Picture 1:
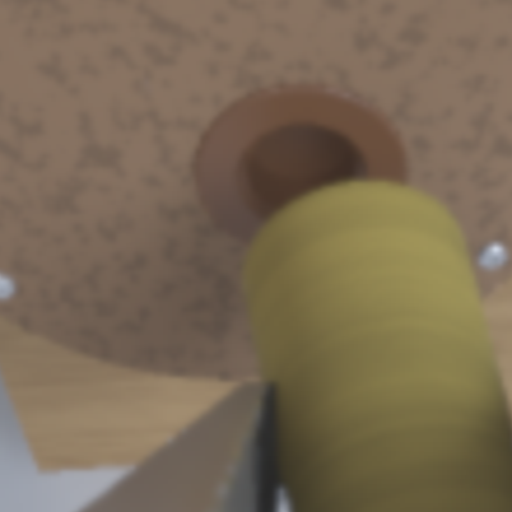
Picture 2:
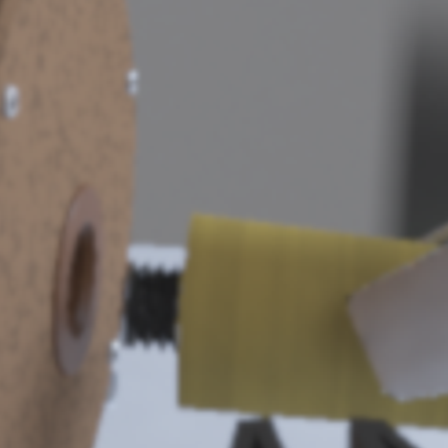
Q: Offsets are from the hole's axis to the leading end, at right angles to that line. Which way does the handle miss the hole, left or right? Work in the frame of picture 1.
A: right
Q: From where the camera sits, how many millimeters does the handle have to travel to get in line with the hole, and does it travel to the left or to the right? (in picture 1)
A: 5.9 mm, to the left
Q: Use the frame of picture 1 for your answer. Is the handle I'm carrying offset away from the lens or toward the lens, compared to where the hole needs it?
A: It's offset away from the lens.
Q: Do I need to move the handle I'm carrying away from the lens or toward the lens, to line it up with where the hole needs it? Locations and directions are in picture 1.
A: I need to move it toward the lens.
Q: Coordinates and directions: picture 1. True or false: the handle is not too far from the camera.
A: False
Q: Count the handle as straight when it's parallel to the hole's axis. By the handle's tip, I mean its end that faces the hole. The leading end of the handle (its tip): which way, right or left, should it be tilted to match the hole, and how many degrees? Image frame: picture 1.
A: Right, 6°
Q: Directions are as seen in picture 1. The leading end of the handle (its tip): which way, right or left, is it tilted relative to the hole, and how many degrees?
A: Left, 6°
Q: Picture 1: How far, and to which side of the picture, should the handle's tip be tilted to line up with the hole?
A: 6° to the right
